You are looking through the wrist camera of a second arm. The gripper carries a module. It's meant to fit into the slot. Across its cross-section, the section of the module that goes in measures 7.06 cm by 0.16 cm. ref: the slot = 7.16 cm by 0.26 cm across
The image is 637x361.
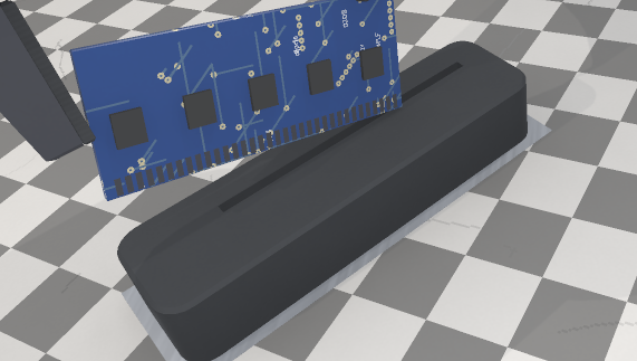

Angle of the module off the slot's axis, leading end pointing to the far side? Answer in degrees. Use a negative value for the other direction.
-19
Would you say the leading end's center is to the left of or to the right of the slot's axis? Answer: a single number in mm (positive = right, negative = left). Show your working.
Leading end at (272, 147), slot at (351, 129)
Gap along the axis ≈ 9.1 mm
Pushed straight in, it lands at (281, 175)
Its miss has a component of 79.6 px left
Scale that way ≈ 4.29 px/mm
Offset = 79.6 / 4.29 = 18.6 mm
Answer: -18.6
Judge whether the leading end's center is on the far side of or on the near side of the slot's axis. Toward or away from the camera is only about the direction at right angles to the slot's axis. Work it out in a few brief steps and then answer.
Leading end at (272, 147), slot at (351, 129)
Gap along the axis ≈ 9.1 mm
Pushed straight in, it lands at (281, 175)
Its miss has a component of 25.2 px to the near side
Scale that way ≈ 2.8 px/mm
Offset = 25.2 / 2.8 = 9.0 mm
Answer: Near side
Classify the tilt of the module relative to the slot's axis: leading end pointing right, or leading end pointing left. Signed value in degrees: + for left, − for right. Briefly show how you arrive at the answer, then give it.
Leading end at (272, 147)
30 mm back along its center line: (252, 15)
If it were straight, that would be at (234, 37)
The difference has a component of 21.1 px right
At about 5.09 px/mm, that's 21.1 / 5.09 = 4.1 mm
Its back end leans asin(4.1 / 30) = 8° that way, so its leading end points left
Answer: 8
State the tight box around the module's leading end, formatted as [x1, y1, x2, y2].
[112, 107, 397, 199]
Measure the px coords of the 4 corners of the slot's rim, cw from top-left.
(219, 204), (455, 62), (462, 66), (225, 211)
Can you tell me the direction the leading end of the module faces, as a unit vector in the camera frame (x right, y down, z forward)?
[0.04, 0.94, 0.35]
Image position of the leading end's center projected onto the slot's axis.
(344, 101)
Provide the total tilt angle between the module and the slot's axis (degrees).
21
